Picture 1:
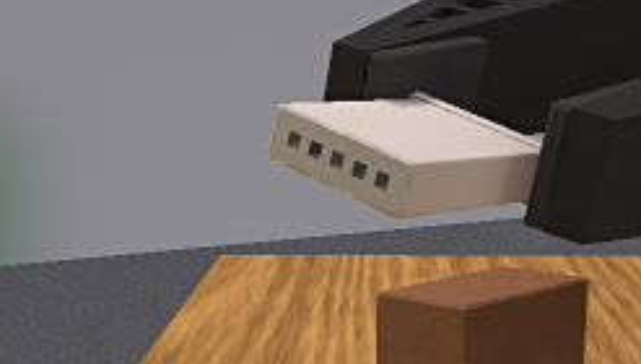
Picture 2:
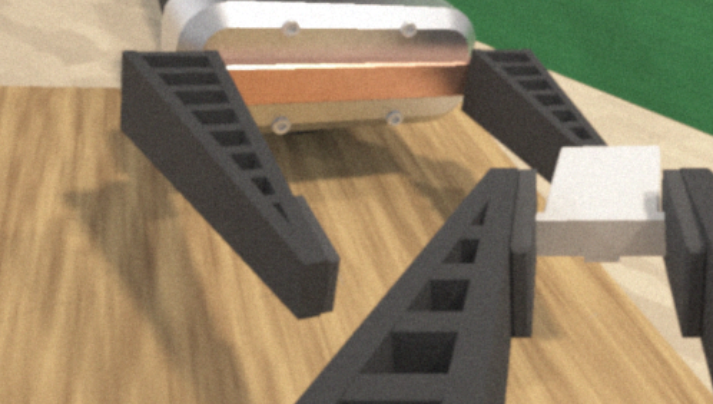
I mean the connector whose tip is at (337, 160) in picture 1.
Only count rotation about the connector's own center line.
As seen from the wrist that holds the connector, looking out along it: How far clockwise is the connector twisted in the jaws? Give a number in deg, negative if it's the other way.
-4

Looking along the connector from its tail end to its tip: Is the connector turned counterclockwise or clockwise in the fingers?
Counterclockwise

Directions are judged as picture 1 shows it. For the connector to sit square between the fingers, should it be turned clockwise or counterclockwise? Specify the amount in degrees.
4° counterclockwise
